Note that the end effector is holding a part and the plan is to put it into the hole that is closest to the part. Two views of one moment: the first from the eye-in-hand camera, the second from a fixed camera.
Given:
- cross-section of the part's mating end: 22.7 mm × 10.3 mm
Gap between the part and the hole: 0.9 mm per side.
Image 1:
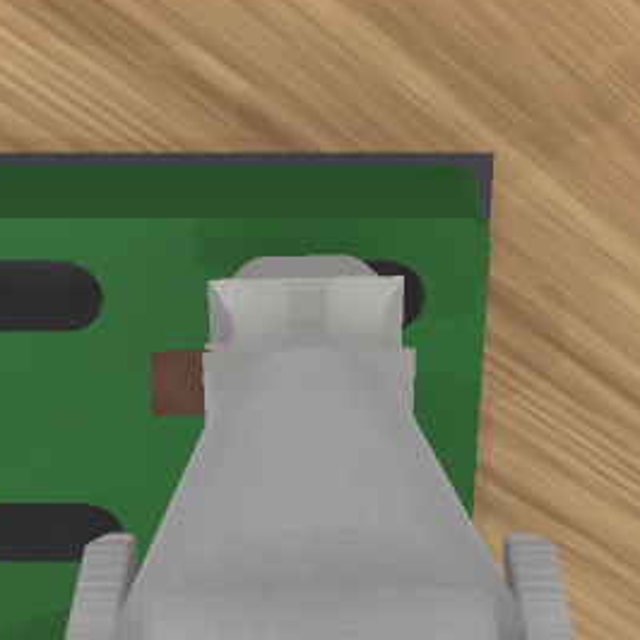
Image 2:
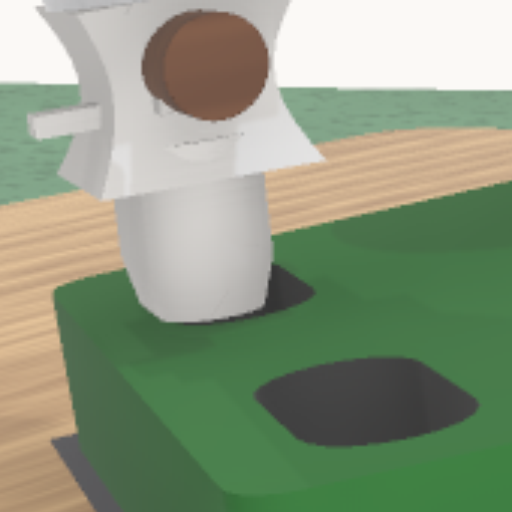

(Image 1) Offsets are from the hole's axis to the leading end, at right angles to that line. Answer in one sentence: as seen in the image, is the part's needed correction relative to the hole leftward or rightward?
Its needed correction is rightward.
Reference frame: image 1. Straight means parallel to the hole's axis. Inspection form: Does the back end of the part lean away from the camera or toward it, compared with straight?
The back end leans 2.6° away from the camera.
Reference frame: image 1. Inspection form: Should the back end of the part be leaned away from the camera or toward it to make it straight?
The back end should be leaned 2.6° toward the camera.
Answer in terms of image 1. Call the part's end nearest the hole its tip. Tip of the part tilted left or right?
Left
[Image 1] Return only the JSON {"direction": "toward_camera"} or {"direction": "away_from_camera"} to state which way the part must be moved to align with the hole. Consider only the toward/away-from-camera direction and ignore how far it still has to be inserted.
{"direction": "away_from_camera"}
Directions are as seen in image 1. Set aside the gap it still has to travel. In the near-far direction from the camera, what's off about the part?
It's too near the camera.
